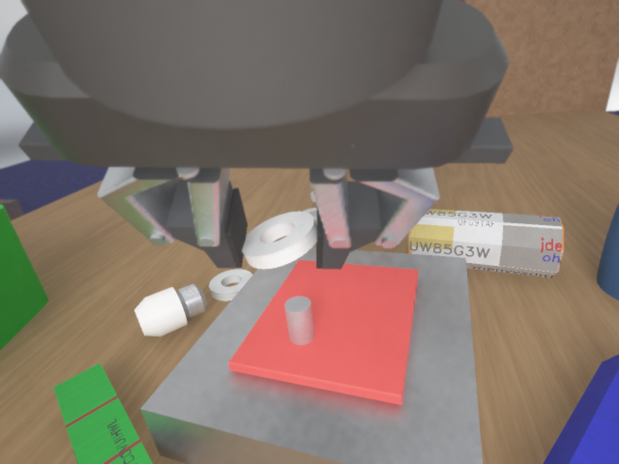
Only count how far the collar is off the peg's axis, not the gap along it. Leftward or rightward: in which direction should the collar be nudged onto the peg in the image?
Rightward
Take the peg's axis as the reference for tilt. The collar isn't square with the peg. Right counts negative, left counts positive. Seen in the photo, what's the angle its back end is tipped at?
15°
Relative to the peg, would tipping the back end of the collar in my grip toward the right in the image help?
Yes
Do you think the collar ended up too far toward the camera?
No
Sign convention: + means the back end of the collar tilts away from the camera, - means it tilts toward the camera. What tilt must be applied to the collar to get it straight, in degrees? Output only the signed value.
+2
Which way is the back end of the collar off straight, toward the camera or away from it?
Toward the camera, by 2°.
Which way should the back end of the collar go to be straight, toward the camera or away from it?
Away from the camera, by 2°.
